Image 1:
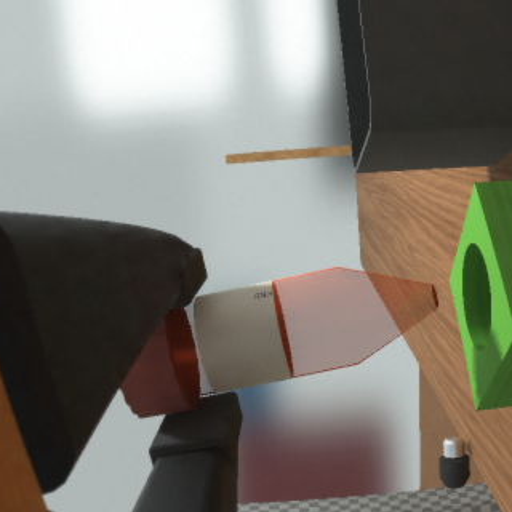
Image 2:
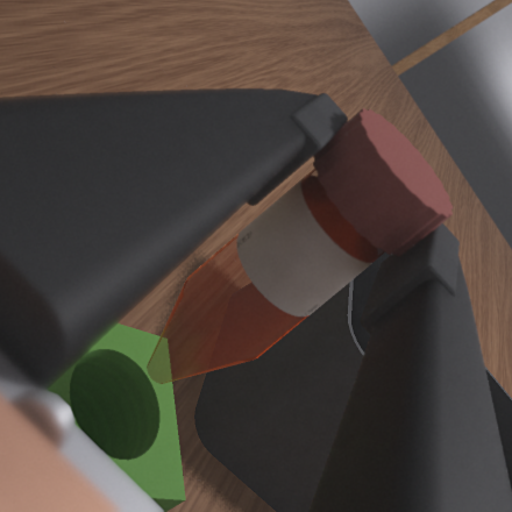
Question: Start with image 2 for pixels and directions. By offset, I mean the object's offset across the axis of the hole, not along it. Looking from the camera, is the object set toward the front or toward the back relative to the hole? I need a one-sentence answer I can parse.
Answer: It is set toward the back.
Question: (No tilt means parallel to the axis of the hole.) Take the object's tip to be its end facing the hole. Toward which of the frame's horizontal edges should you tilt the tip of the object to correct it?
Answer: Toward the top edge
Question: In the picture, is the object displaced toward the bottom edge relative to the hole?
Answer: No
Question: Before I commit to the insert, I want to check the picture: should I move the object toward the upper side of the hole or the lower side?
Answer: Move it toward the lower side in the picture.
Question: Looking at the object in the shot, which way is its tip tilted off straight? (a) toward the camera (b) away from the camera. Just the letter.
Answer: b
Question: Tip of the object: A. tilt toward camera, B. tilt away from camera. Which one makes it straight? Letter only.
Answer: A
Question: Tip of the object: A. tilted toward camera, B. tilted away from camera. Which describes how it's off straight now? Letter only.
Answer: B
